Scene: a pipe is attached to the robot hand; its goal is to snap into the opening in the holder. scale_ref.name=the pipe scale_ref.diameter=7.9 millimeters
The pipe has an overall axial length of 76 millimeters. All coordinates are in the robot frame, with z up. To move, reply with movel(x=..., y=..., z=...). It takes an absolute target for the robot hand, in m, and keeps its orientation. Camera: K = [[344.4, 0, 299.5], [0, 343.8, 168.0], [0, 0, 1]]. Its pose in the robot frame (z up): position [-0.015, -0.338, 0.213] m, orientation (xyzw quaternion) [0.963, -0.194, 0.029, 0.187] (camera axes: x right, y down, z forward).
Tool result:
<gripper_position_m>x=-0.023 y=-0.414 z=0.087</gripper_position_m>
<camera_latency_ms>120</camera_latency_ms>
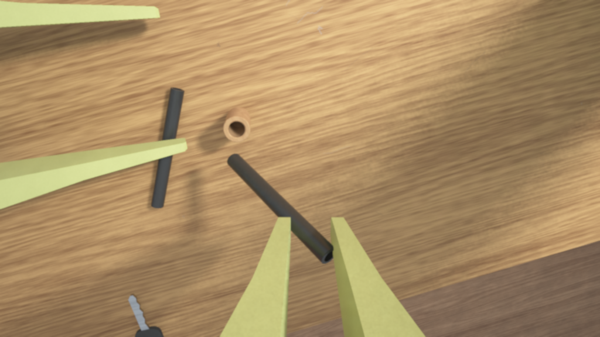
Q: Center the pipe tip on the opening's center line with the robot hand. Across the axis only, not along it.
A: movel(x=-0.016, y=-0.402, z=0.087)
